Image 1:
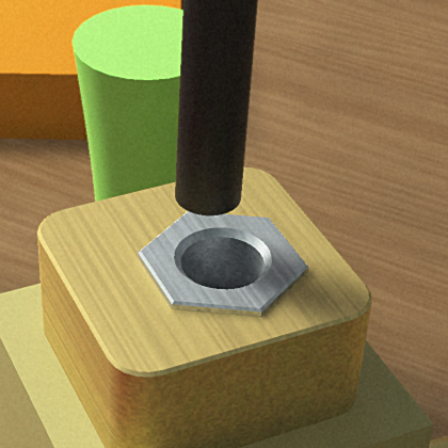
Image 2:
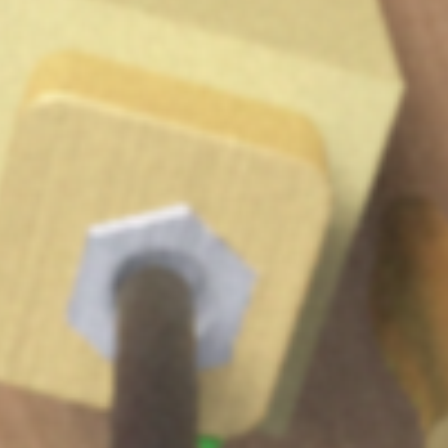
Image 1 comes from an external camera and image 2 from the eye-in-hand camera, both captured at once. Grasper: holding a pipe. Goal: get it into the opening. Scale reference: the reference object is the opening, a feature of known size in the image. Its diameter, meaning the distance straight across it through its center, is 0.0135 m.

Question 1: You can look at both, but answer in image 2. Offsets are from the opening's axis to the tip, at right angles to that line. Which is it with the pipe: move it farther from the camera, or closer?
Move it farther from the camera, 3.9 mm.
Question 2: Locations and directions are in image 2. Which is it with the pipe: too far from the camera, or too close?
Too close to the camera, 3.9 mm.
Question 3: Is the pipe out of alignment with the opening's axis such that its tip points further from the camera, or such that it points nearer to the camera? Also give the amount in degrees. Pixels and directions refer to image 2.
0.0 degrees
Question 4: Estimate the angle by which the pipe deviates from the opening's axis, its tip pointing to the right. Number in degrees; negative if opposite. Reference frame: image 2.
-1.0
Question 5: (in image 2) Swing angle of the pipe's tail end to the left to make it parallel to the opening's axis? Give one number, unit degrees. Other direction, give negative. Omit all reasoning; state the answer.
1.0
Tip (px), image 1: (207, 196)
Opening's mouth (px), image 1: (222, 257)
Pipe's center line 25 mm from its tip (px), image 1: (216, 56)
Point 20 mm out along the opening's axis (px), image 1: (228, 154)
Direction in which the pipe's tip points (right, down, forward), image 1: [-0.01, 0.77, 0.64]
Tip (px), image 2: (156, 301)
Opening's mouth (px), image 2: (160, 299)
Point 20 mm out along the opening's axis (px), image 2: (157, 359)
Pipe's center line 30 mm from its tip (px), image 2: (154, 400)
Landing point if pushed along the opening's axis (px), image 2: (157, 273)
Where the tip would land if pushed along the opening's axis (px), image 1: (205, 246)
